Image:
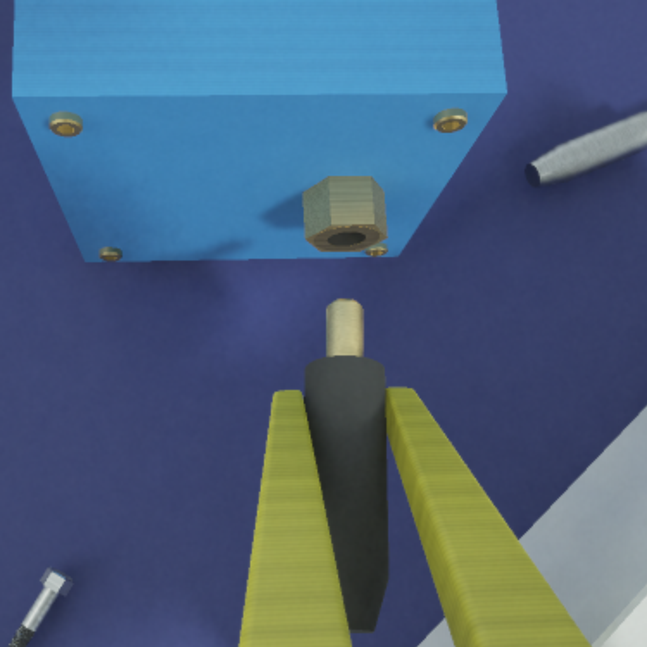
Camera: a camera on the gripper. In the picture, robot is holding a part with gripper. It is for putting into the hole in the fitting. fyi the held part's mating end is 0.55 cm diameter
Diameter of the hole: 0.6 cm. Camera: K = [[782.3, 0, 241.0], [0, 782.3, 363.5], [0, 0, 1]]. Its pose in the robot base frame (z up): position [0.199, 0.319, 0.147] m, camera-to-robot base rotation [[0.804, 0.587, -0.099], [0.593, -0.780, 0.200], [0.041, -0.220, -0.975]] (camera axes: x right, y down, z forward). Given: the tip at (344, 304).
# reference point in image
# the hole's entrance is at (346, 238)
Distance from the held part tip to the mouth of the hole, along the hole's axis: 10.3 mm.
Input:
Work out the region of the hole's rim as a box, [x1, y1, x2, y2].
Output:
[327, 231, 365, 245]
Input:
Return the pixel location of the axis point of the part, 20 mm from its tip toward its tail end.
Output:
(344, 428)
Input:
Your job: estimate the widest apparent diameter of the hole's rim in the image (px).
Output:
39
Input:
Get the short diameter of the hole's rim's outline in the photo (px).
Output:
14
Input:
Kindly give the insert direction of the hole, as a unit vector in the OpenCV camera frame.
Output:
[-0.03, -0.98, 0.22]
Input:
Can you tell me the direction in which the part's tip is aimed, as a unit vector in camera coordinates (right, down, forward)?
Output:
[0.05, -0.93, 0.37]
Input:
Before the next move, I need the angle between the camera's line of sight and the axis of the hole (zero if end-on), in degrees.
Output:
69
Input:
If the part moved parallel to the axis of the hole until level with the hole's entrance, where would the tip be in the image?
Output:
(340, 240)
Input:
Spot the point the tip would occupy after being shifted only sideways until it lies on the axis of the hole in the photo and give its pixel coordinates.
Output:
(350, 302)
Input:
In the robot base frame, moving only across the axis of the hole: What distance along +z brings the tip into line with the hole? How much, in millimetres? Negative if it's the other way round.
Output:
0.8
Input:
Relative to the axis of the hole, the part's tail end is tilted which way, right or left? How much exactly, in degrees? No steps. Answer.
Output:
3° left
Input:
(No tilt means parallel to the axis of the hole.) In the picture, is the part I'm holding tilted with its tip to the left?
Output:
No
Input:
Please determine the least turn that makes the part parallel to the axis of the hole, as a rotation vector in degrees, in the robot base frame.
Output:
[7, 6, 5]
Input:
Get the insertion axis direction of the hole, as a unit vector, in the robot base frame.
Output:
[-0.62, 0.78, 0.00]
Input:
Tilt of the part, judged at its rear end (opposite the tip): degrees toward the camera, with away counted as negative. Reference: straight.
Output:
10°
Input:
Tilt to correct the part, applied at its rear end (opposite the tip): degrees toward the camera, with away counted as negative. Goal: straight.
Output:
-10°
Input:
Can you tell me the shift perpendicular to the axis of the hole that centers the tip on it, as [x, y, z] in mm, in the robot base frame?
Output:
[0.6, 0.5, 0.8]
